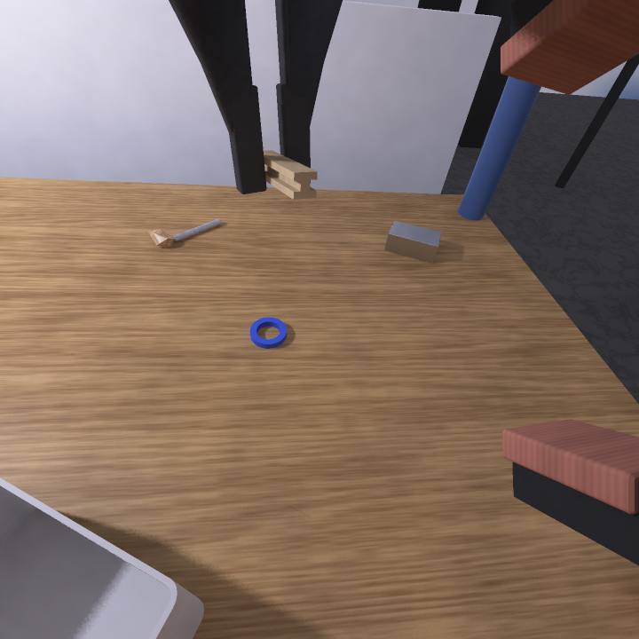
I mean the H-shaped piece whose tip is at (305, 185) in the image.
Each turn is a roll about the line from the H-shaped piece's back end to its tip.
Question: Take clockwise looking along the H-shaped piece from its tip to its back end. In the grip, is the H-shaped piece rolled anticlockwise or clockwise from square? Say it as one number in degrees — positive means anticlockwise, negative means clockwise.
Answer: -4.7
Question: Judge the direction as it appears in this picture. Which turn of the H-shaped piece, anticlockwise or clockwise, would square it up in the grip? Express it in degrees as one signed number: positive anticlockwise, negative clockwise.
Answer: 4.7
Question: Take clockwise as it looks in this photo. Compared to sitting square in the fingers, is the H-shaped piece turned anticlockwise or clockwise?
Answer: clockwise
